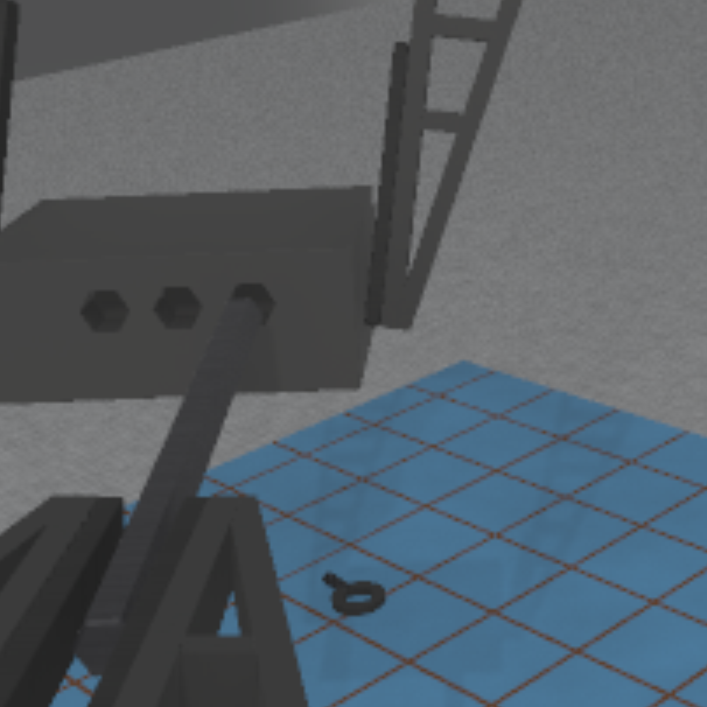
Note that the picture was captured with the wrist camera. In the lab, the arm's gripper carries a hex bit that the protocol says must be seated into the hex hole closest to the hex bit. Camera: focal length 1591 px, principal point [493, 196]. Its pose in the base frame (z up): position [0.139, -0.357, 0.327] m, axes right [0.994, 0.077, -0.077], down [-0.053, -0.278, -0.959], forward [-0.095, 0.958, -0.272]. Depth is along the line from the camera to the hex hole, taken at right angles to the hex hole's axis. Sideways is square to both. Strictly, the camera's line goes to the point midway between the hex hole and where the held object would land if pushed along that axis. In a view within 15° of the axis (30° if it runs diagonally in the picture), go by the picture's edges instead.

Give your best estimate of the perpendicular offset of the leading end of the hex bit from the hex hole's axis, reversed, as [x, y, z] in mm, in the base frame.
[0.5, 0.0, 0.1]
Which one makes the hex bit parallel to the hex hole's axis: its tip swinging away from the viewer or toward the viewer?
away
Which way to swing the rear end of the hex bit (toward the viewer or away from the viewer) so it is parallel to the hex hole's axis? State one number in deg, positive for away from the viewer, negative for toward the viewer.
-2
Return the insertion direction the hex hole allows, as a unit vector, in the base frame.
[-0.09, 0.99, -0.08]
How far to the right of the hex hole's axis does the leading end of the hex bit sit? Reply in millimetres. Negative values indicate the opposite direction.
-0.4
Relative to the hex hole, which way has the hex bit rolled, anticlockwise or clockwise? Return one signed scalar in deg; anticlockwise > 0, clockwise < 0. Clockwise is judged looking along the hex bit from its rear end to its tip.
2
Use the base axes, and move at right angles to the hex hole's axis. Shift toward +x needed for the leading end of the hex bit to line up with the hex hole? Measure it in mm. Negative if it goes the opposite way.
0.5
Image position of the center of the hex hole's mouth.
[251, 304]
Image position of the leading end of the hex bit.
[241, 316]
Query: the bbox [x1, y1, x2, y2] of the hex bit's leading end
[221, 297, 262, 334]
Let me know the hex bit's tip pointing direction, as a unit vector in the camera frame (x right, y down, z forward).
[-0.02, -0.24, 0.97]
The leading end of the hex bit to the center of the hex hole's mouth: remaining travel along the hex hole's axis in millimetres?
4.9 mm
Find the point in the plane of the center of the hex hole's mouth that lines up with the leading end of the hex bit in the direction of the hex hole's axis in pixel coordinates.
[247, 305]
